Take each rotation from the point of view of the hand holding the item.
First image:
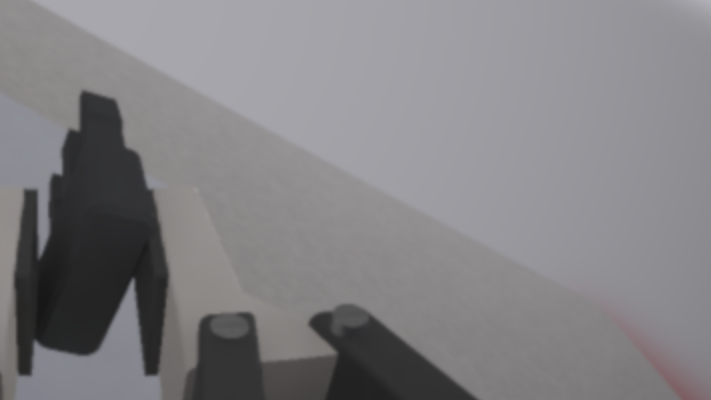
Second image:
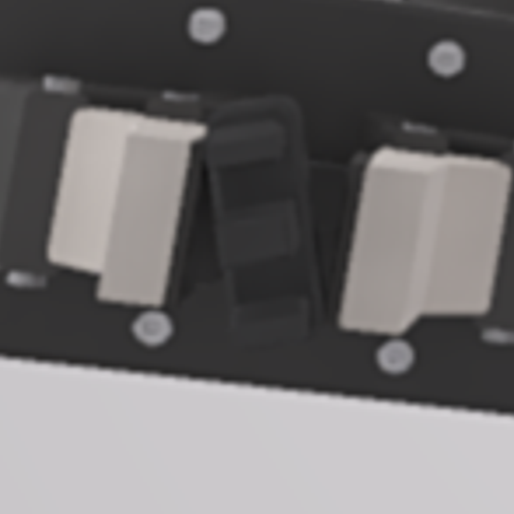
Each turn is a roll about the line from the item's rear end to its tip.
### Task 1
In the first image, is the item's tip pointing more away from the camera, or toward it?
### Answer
Away

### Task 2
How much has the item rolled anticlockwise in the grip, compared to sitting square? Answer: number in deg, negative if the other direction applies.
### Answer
-17.3
